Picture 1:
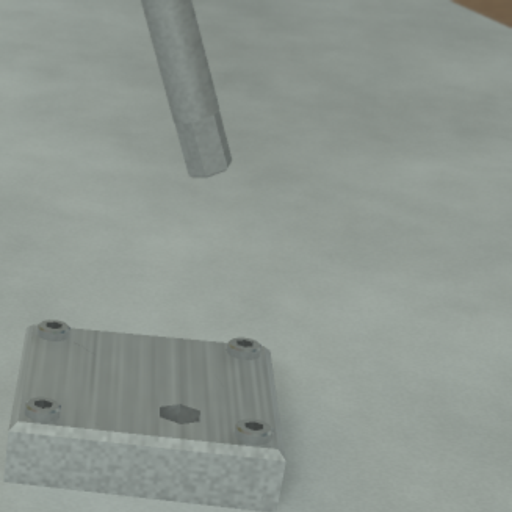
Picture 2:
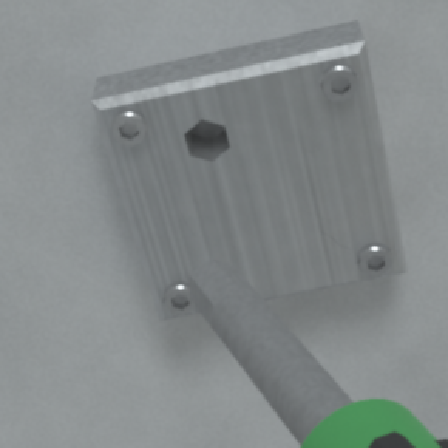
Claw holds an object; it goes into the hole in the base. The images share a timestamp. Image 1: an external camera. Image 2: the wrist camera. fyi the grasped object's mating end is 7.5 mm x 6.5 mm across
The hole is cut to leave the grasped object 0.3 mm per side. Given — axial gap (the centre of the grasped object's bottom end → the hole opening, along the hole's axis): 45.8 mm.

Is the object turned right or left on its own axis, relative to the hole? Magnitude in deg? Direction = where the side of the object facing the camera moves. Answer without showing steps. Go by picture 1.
Left, 13 deg
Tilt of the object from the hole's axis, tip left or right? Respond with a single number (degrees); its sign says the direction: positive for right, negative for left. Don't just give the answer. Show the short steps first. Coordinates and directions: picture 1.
Tip at (211, 170)
20 mm back along its center line: (181, 57)
If it were straight, that would be at (229, 51)
The difference has a component of 46.5 px left
At about 6.38 px/mm, that's 46.5 / 6.38 = 7.3 mm
Its rear end leans asin(7.3 / 20) = 21° that way, so its tip points right
Final answer: 21
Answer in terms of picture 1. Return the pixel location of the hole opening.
(180, 414)
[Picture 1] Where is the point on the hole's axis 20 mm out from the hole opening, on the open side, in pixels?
(195, 312)
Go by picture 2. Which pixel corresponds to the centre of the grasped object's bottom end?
(211, 281)
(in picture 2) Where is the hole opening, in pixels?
(207, 140)
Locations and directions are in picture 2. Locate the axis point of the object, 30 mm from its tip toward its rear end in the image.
(303, 394)
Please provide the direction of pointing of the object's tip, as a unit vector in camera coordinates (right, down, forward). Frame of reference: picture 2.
[-0.36, -0.36, 0.86]
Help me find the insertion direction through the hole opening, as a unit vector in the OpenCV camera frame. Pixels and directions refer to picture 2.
[0.00, -0.47, 0.88]
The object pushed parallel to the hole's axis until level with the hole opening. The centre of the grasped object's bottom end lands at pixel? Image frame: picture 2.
(212, 139)
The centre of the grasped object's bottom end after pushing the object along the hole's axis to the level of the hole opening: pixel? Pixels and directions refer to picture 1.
(174, 413)
